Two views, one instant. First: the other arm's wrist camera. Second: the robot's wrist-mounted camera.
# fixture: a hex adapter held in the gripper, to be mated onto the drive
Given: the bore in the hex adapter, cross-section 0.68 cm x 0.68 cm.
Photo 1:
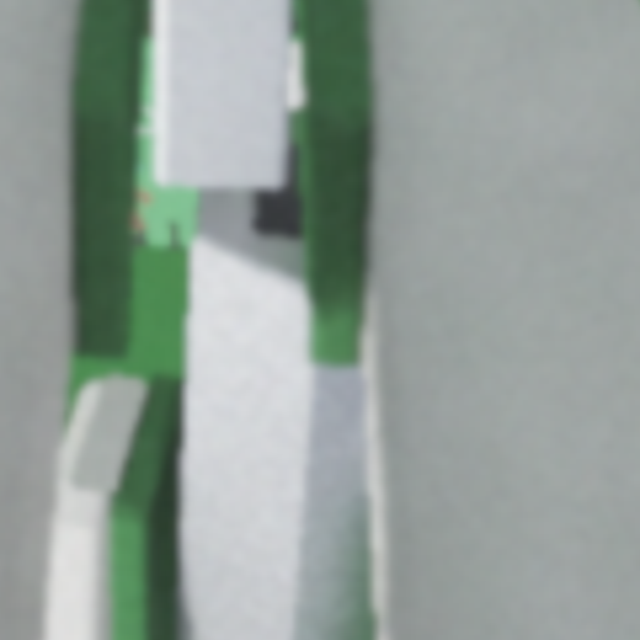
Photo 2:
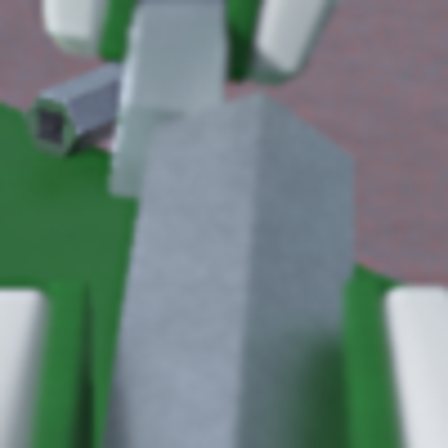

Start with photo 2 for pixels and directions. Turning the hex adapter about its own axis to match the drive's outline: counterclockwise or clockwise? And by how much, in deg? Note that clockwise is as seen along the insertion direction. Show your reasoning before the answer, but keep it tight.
Across its leading end, its midline runs from x=144, y=175 to x=342, y=205
Matched to the drive, that would run from x=145, y=173 to x=342, y=208
So it's rolled about 2° counterclockwise
Answer: clockwise, 2°

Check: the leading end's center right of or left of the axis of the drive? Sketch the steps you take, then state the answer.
Leading end at x=243, y=190, drive at x=165, y=157
Gap along the axis ≈ 3.0 mm
Pushed straight on, it lands at x=244, y=170
Its miss has a component of 79.1 px right
Scale that way ≈ 15.87 px/mm
Offset = 79.1 / 15.87 = 5.0 mm
Answer: right

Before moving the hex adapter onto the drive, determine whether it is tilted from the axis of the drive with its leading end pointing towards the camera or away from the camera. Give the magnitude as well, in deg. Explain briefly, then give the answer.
If it were straight, the hex adapter would be seen about 26° from end-on
It's seen about 29° from end-on
Its back end leans 29 - 26 = 3° away from the camera, so its leading end points towards the camera
Answer: towards, 3°

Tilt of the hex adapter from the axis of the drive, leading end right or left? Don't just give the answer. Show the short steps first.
Leading end at x=243, y=190
20 mm back along its center line: x=228, y=367
If it were straight, that would be at x=239, y=349
The difference has a component of 10.4 px left
At about 18.26 px/mm, that's 10.4 / 18.26 = 0.6 mm
Its back end leans asin(0.6 / 20) = 2° that way, so its leading end points right
Answer: right

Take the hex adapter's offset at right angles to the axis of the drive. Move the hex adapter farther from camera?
No
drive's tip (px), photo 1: x=221, y=143
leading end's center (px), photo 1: x=320, y=191
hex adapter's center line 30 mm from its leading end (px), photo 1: x=291, y=567
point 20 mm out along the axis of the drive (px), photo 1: x=216, y=427
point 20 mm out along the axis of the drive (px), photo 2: x=151, y=308
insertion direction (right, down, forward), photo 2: [0.11, -0.51, 0.85]
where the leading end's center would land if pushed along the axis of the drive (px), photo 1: x=322, y=146

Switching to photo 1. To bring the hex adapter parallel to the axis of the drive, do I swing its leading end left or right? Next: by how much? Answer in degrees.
left, 1°
